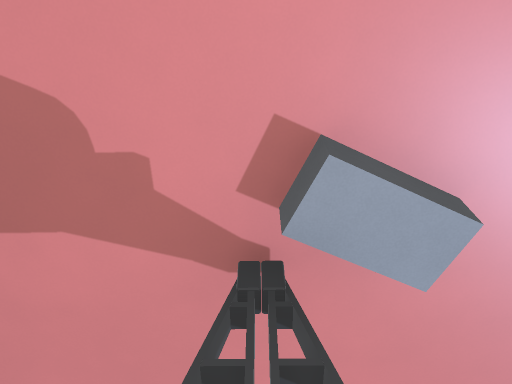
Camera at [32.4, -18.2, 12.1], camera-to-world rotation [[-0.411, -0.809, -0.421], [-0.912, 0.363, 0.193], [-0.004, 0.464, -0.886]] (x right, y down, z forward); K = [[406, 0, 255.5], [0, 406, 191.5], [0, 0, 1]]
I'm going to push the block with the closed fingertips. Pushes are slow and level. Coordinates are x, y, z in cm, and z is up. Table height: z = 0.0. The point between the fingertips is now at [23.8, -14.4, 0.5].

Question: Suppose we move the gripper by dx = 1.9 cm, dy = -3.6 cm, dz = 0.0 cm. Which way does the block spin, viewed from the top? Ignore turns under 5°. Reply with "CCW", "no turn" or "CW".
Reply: CW
